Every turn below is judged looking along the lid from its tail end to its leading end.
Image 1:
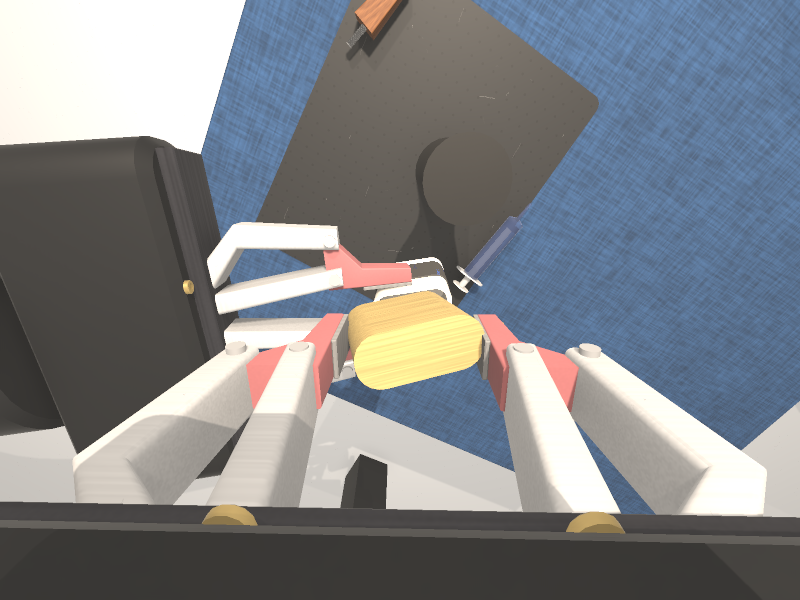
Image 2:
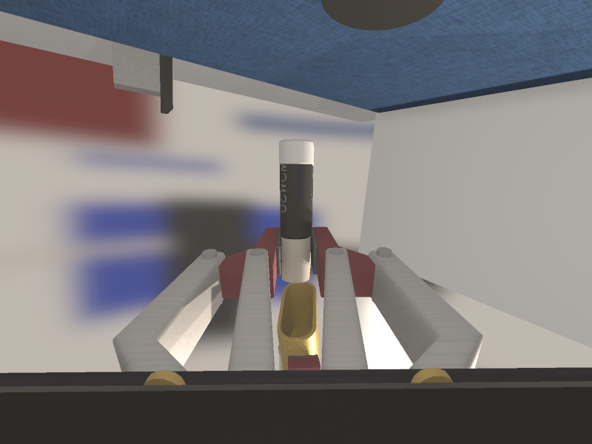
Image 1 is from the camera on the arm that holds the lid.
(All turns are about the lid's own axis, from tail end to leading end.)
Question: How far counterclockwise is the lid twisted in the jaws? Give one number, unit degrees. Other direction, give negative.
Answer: 9
